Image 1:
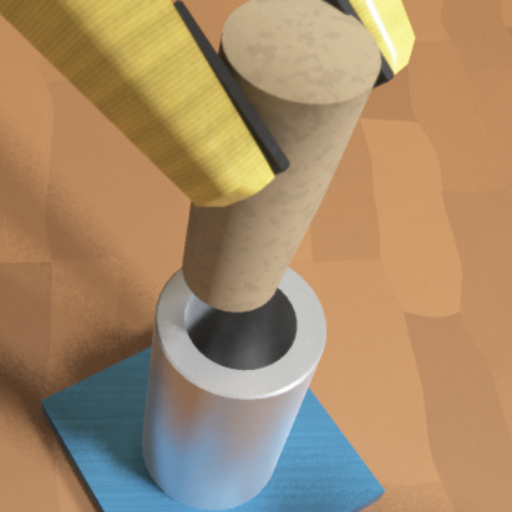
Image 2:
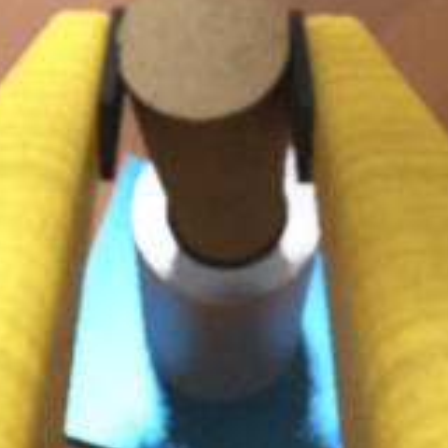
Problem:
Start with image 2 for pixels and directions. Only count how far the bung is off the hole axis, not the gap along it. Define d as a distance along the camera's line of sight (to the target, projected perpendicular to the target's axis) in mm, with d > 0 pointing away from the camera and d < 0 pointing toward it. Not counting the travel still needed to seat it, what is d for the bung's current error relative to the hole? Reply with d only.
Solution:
-3.6
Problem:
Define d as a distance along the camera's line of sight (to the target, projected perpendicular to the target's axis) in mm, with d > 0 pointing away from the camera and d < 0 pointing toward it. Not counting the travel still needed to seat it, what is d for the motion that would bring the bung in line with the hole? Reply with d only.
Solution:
3.6
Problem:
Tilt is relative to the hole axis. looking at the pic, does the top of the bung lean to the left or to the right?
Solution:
left
